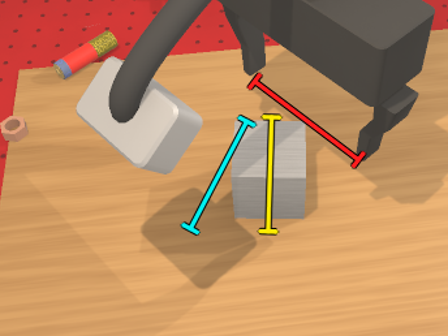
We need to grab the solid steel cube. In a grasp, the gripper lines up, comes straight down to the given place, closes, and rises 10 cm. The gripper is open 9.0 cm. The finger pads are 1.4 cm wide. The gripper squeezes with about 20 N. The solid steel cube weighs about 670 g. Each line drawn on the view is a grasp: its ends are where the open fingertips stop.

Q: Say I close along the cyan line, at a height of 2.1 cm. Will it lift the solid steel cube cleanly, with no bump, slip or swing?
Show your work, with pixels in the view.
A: Open fingertips: (190, 228) and (246, 121)
Way in: clear.
The fingers overlap it by 2.3 cm from their tips.
They meet a corner or a slope.
That's too steep for friction to hold.
Answer: No.
